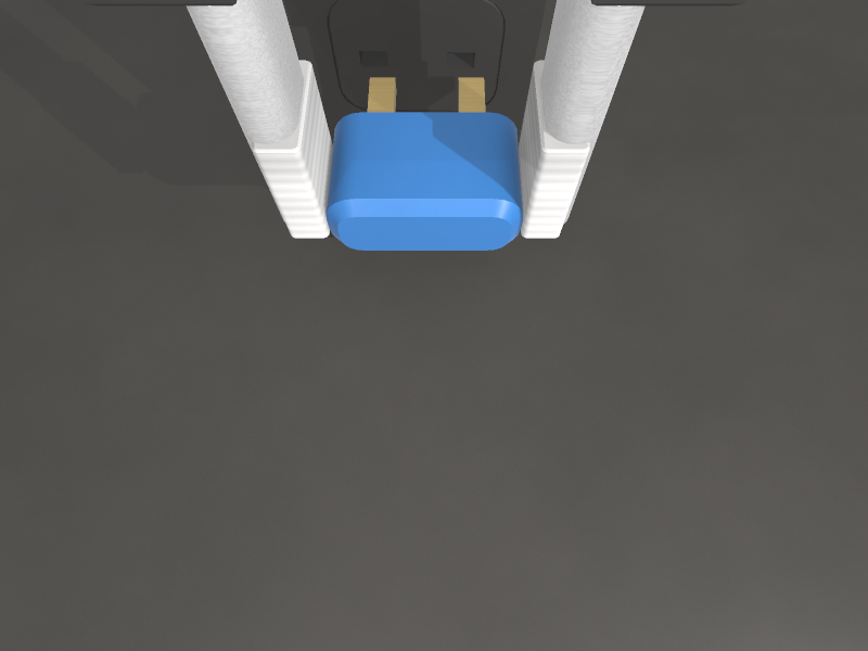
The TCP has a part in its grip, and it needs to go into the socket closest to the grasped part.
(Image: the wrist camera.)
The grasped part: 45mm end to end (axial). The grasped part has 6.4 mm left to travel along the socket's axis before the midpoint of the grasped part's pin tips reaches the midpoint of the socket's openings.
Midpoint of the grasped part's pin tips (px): [427, 82]
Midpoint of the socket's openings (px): [417, 59]
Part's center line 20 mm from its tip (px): [426, 144]
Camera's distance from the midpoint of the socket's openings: 15.3 cm
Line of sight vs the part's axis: 42°
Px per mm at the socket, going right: 3.9
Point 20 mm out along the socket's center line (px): [415, 119]
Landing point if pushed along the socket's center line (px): [427, 64]

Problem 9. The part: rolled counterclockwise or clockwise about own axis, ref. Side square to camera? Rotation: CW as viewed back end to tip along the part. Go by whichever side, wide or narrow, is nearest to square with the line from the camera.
Counterclockwise

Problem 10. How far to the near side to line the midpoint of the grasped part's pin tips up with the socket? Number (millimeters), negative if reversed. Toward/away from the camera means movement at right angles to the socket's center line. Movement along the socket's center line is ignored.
1.2

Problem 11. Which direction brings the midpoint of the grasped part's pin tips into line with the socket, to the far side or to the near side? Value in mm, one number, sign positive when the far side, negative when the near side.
-1.2
